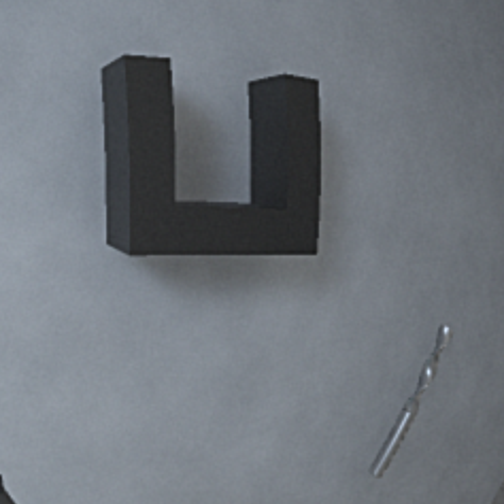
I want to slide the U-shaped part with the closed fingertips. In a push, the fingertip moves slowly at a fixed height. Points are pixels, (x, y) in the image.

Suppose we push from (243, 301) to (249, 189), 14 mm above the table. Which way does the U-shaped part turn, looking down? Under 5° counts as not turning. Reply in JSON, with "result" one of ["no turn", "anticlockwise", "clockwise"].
{"result": "anticlockwise"}
